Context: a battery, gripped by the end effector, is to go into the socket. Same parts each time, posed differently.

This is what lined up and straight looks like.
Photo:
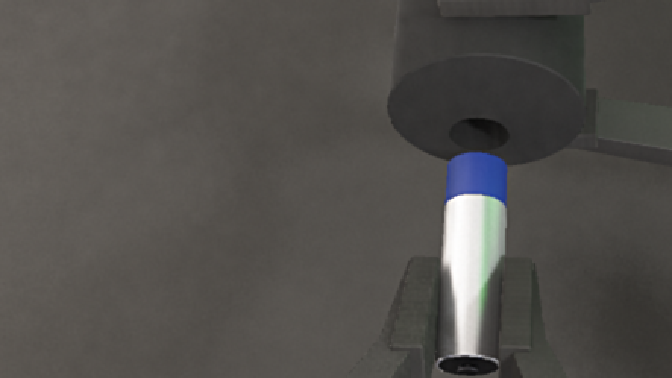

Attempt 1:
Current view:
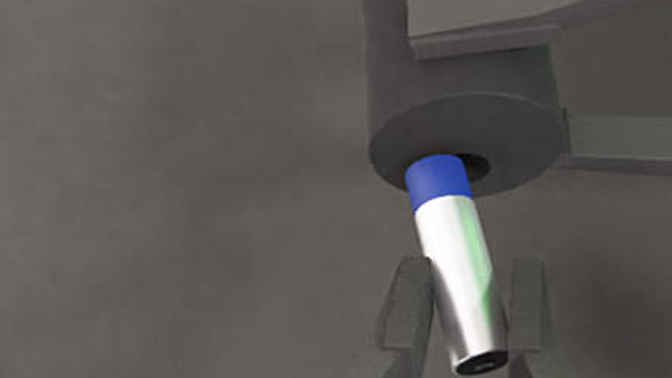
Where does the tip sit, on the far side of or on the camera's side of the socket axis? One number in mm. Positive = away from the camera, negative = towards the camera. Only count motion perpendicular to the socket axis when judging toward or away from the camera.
-5.1
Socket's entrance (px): [460, 169]
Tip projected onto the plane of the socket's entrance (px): [433, 161]
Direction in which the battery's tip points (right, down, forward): [-0.27, -0.85, 0.44]

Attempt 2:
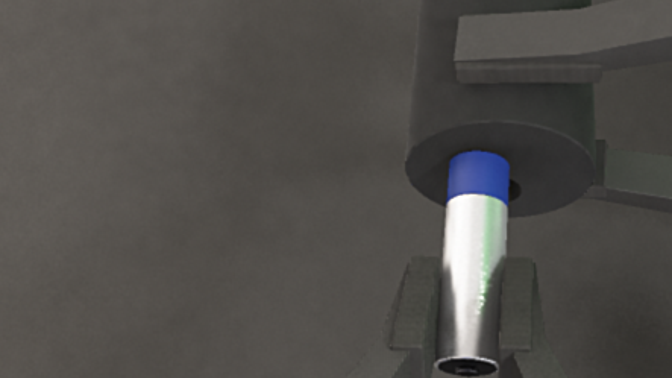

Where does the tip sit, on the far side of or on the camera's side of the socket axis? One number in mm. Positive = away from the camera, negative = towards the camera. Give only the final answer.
-14.3
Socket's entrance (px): [492, 190]
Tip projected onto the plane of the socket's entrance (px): [479, 160]
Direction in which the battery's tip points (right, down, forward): [0.03, -0.90, 0.44]

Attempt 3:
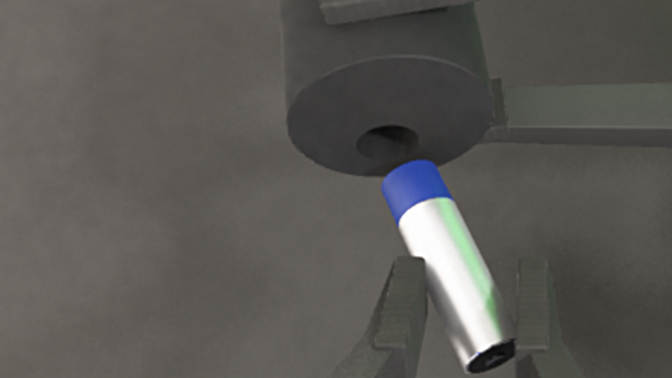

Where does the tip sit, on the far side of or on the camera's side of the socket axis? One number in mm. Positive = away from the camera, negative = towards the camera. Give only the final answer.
6.7
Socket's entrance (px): [388, 143]
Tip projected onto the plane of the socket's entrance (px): [405, 156]
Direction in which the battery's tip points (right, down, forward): [-0.43, -0.79, 0.44]

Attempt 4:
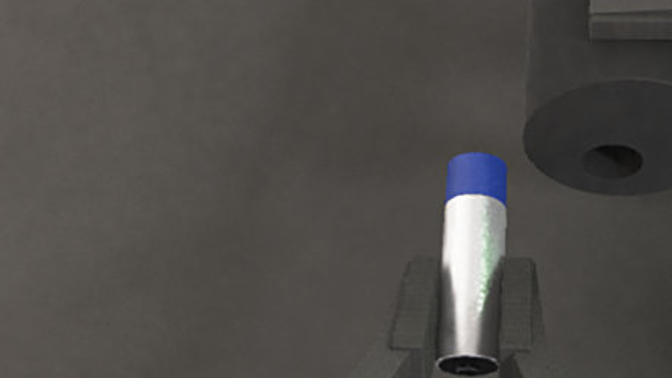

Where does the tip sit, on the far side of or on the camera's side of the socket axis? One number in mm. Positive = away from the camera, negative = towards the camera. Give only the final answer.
3.2
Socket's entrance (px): [612, 162]
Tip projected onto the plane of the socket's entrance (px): [477, 165]
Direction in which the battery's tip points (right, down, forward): [0.01, -0.88, 0.47]

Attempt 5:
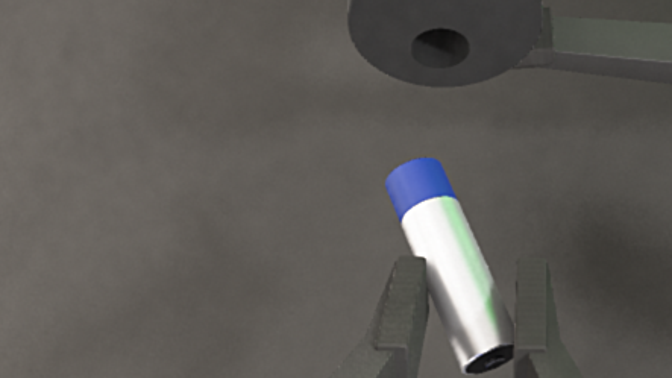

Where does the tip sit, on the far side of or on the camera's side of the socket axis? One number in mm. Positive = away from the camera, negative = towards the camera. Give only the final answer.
9.1
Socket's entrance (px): [440, 48]
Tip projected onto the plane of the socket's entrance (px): [409, 73]
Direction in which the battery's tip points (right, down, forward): [-0.40, -0.82, 0.41]

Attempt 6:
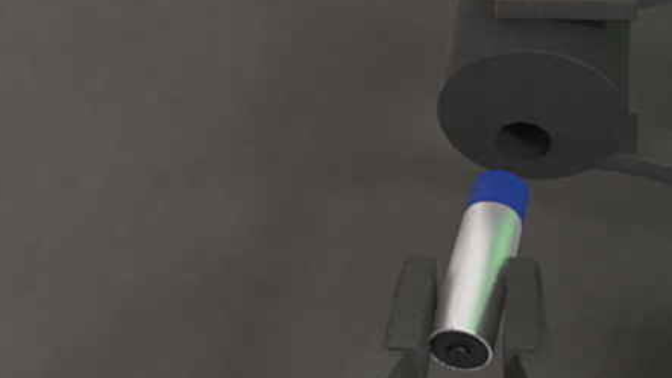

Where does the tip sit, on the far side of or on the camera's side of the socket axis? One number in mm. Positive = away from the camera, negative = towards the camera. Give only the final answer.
5.3
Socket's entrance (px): [523, 141]
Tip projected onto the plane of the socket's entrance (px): [505, 153]
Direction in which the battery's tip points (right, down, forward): [0.15, -0.69, 0.71]

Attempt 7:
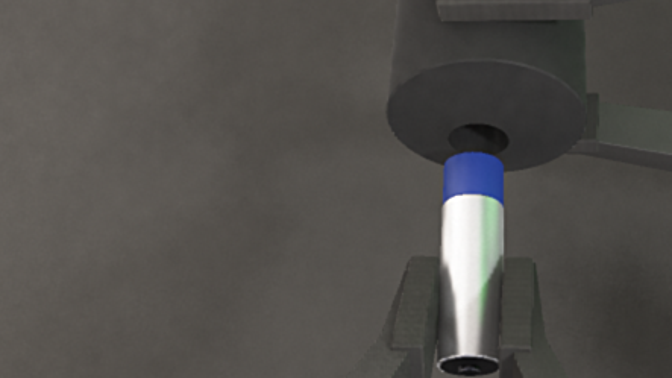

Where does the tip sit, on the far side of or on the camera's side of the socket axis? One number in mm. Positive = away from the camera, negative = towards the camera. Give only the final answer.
1.4
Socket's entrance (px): [478, 140]
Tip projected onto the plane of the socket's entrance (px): [475, 143]
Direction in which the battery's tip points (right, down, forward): [-0.01, -0.89, 0.46]
